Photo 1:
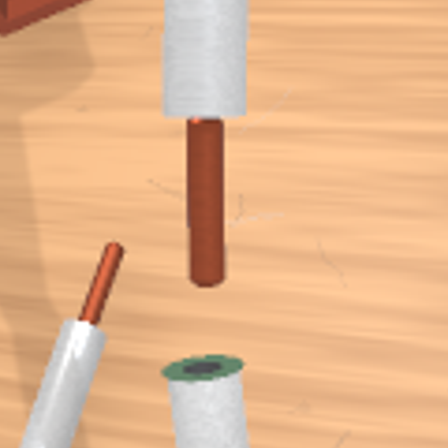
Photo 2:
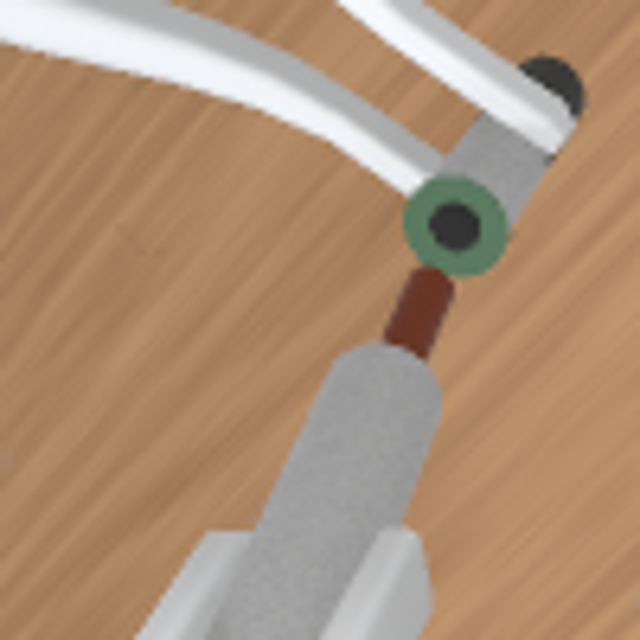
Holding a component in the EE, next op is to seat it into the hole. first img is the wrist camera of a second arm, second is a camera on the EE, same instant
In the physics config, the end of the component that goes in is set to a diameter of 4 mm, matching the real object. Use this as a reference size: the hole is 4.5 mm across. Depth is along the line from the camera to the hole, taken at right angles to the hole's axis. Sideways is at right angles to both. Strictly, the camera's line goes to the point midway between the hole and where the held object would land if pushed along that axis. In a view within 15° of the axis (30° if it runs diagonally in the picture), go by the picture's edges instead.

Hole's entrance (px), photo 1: x=202, y=368
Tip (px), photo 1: x=207, y=284
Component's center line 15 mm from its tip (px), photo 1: x=204, y=144
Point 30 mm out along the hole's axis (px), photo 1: x=175, y=90
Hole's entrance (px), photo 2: x=455, y=226
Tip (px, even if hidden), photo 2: x=431, y=285
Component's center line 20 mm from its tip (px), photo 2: x=378, y=409
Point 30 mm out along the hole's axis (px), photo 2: x=356, y=373
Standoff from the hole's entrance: 9.0 mm
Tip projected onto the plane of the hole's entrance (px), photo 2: x=458, y=244
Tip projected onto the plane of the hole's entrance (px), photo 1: x=216, y=365
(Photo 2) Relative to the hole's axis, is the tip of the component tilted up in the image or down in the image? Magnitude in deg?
5° up
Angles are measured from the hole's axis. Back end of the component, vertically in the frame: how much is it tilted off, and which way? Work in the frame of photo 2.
5°, down
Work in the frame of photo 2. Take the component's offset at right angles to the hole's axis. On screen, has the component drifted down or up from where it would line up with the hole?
Down
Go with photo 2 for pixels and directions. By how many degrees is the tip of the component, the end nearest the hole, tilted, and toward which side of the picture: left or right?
2° to the left
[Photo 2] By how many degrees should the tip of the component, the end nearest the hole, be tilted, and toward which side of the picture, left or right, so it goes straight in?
2° to the right
